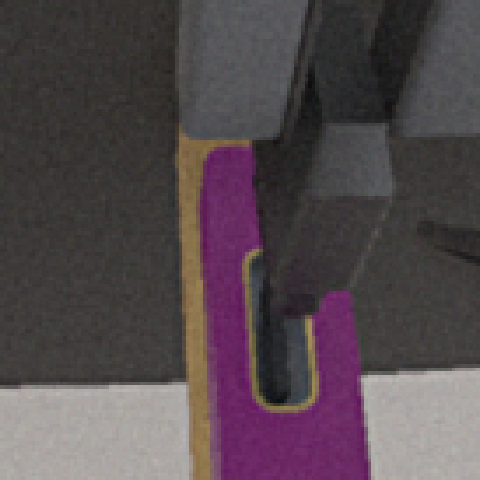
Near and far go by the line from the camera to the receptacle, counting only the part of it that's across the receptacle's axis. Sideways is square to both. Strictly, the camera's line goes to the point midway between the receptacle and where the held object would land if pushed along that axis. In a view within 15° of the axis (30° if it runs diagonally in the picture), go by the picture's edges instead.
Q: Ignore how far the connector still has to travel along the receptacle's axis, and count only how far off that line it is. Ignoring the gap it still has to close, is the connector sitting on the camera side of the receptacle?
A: No
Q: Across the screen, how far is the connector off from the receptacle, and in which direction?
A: 3 mm to the left
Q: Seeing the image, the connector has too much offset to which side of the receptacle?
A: The left
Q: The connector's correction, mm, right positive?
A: 3 mm
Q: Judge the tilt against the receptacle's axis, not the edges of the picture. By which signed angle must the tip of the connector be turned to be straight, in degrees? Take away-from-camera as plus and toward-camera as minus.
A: +2.0°
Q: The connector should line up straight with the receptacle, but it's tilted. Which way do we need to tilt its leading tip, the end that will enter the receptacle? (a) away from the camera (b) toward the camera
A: a
